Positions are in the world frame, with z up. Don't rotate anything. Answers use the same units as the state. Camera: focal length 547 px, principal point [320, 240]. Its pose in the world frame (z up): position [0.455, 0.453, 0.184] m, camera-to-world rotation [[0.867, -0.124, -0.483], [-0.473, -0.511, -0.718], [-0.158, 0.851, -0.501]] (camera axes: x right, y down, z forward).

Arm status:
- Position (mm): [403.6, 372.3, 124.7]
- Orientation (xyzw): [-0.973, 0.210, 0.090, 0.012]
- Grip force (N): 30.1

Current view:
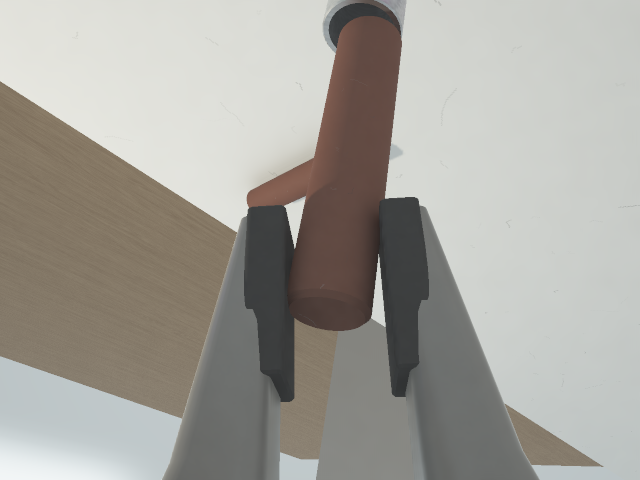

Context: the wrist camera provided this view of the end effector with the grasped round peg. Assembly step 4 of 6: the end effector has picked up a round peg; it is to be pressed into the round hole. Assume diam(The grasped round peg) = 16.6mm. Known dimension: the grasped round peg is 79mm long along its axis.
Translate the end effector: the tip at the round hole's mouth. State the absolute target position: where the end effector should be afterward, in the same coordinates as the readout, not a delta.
[402.4, 375.3, 124.3]
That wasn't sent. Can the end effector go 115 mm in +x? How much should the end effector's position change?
[115.0, 0.0, 0.0]
